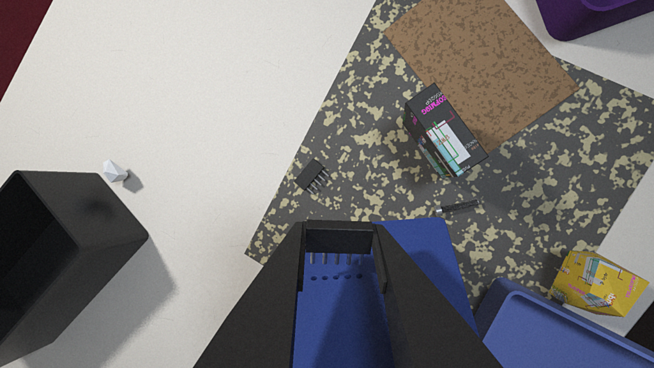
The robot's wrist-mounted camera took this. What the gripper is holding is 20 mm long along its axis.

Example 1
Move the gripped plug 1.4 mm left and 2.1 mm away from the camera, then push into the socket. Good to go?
Not yet. Swing the gripped plug's rear end 13° left and 2° away from the camera, pivoting on its leading end. Roll it 7° clockwise, as seen from its rear end. Then make that move, and slide it straight in.
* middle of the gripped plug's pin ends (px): (336, 263)
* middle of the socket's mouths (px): (336, 276)
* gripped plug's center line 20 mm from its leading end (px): (339, 225)
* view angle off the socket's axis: 46°
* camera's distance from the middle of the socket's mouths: 16.1 cm
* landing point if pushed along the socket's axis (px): (340, 279)
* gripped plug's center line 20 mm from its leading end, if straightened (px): (328, 225)
